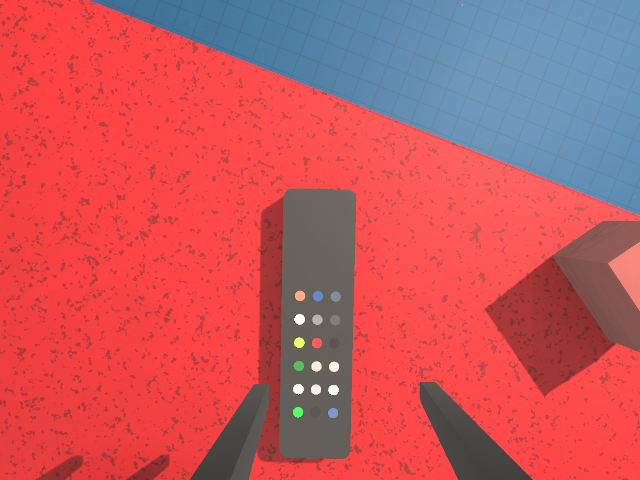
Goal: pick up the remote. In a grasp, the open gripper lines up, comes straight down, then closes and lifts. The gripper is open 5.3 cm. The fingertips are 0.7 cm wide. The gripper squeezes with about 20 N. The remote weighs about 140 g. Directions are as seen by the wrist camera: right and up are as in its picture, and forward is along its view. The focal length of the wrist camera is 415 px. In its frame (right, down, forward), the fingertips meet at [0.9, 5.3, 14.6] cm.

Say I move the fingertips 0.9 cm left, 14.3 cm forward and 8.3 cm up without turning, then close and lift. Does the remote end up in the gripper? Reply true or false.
true

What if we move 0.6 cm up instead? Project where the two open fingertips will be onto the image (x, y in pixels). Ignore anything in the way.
[269, 375] and [419, 373]

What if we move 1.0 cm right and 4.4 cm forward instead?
[301, 356] and [417, 355]

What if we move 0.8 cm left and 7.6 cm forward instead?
[271, 340] and [370, 339]
